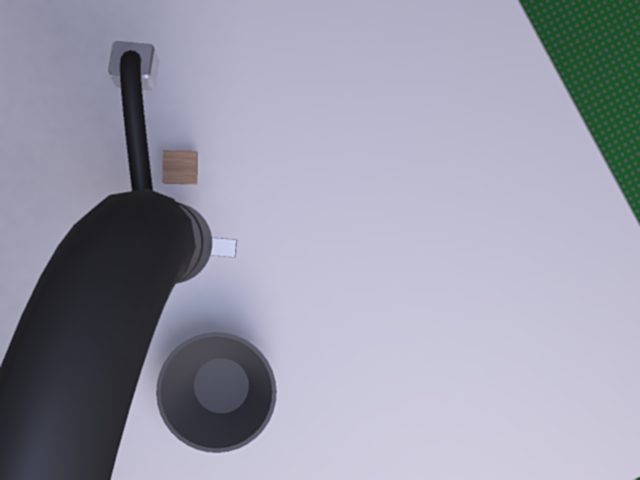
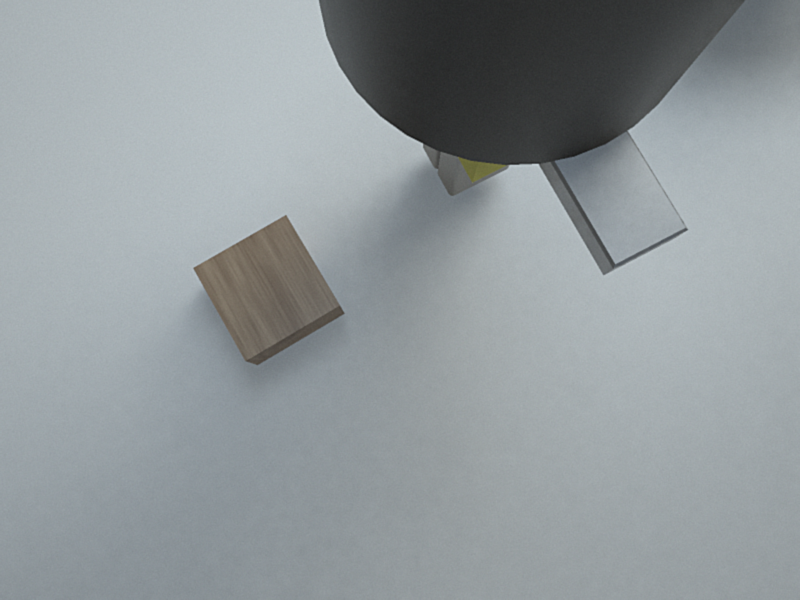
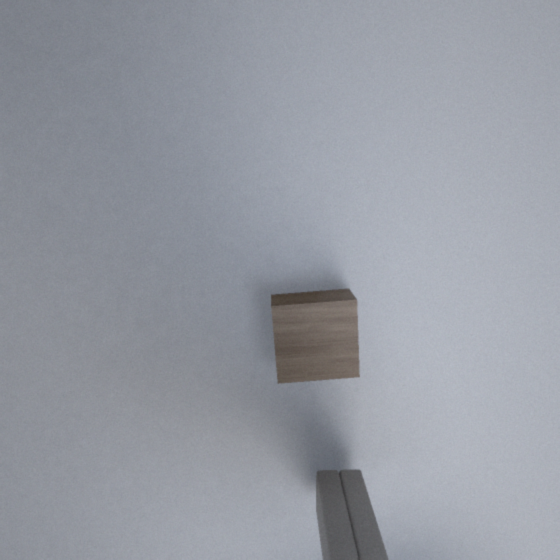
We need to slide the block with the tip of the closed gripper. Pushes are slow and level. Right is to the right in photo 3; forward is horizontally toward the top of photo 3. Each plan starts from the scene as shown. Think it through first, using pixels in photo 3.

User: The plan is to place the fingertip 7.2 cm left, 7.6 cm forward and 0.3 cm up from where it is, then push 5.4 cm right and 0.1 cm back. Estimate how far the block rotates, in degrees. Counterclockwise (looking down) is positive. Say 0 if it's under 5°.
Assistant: Center of mass: (314, 334)
Path: (124, 297) to (292, 299)
Looking along the push, its line passes 1.2 cm left of the center of mass.
Pushing on the left turns it clockwise.
Answer: -24

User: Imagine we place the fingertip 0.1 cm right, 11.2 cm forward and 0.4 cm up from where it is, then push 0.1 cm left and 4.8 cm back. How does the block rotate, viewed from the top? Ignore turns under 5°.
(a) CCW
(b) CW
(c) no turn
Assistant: Center of mass: (314, 334)
Path: (355, 181) to (347, 330)
Looking along the push, its line passes 1.1 cm left of the center of mass.
Pushing on the left turns it clockwise.
Answer: b

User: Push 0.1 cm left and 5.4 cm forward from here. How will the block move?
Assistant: Center of mass: (314, 334)
Path: (337, 487) to (340, 353)
Looking along the push, its line passes 1.0 cm right of the center of mass.
Pushing on the right turns it counterclockwise.
Answer: It slides, and turns counterclockwise by about 10° (seen from above).

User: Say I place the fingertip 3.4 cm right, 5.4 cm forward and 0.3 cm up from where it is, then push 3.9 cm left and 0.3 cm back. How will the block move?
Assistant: Center of mass: (314, 334)
Path: (444, 357) to (329, 366)
Looking along the push, its line passes 1.2 cm left of the center of mass.
Pushing on the left turns it clockwise.
Answer: It slides, and turns clockwise by about 25° (seen from above).
